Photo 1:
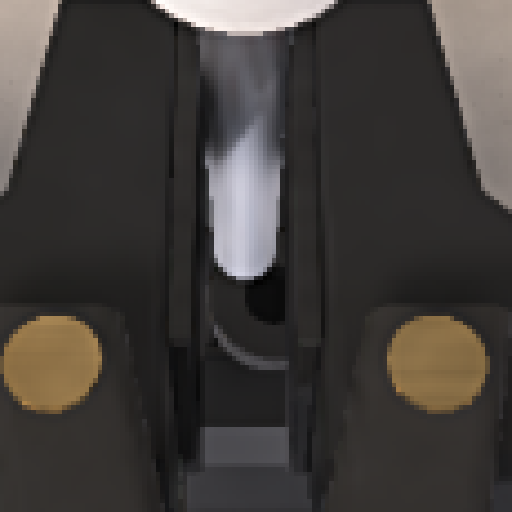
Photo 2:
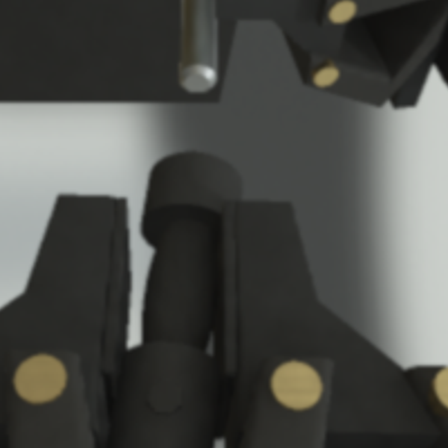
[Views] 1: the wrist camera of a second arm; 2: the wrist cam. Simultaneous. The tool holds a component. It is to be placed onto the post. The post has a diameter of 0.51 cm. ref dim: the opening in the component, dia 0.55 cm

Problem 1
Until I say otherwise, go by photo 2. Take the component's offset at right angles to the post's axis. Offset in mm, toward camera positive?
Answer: -2.6 mm
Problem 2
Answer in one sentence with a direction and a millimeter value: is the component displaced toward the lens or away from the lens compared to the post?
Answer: It is displaced 2.6 mm away from the lens.
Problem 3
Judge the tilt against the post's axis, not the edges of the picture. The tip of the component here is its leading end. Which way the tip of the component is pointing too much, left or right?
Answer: It points too much to the right.
